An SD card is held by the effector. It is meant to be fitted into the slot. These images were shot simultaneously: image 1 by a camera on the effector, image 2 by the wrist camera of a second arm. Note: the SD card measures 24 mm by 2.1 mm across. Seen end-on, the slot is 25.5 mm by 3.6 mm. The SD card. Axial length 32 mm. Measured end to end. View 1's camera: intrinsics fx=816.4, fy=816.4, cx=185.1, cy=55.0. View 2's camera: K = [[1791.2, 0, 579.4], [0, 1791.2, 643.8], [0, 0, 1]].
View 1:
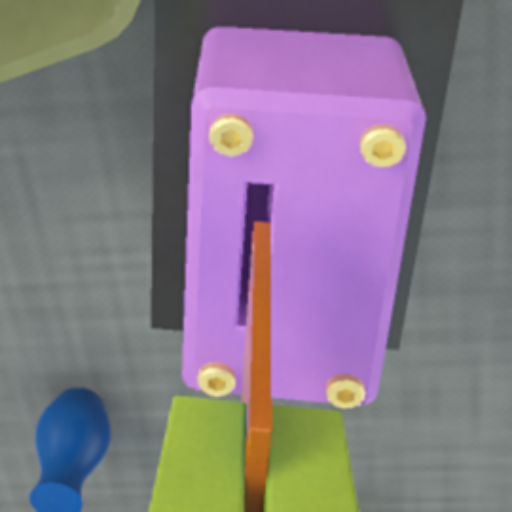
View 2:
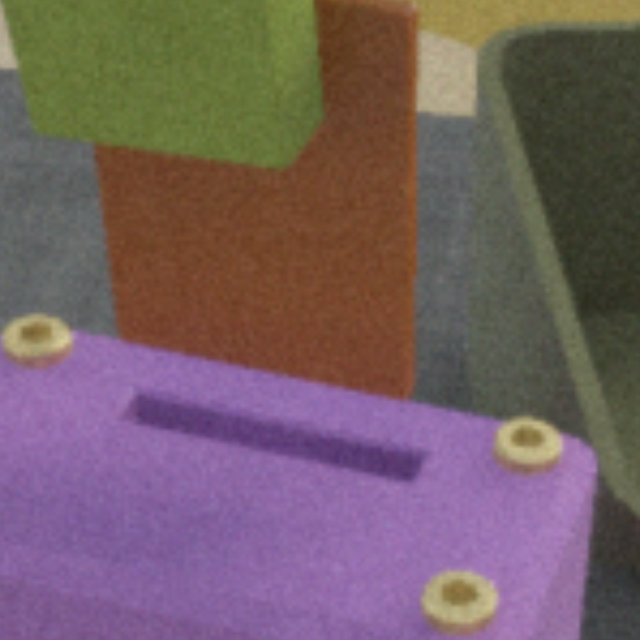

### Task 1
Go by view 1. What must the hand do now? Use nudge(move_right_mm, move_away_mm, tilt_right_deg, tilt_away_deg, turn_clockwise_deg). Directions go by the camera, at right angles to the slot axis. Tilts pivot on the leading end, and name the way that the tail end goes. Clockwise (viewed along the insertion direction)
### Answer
nudge(-0.3, 0.1, 0, 0, 0)

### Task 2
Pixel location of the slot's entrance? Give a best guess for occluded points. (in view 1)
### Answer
(254, 260)

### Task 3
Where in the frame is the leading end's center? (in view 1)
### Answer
(256, 294)

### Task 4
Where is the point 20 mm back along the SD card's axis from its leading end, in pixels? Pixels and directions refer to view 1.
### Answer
(254, 416)

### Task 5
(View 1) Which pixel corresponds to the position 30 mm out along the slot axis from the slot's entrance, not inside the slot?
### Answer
(250, 438)

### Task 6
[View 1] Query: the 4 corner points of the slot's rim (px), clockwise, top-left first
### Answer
(247, 184), (274, 186), (261, 329), (237, 327)

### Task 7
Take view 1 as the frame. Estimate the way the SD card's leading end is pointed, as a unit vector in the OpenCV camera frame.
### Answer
[0.09, -0.42, 0.90]

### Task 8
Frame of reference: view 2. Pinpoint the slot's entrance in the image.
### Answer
(271, 433)

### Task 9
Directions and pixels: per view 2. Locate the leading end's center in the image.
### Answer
(266, 365)

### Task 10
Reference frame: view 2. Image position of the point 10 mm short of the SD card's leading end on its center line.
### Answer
(259, 258)

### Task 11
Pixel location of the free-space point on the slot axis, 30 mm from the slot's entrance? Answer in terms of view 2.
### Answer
(250, 99)

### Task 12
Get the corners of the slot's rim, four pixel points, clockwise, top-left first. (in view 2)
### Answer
(134, 389), (425, 452), (412, 479), (116, 415)

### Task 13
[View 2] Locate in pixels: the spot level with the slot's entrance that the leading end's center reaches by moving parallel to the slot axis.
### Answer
(270, 436)

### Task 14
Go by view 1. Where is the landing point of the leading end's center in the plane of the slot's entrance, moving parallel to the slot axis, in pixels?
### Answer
(257, 260)

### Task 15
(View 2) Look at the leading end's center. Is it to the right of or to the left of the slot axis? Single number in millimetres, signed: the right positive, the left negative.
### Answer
-0.1
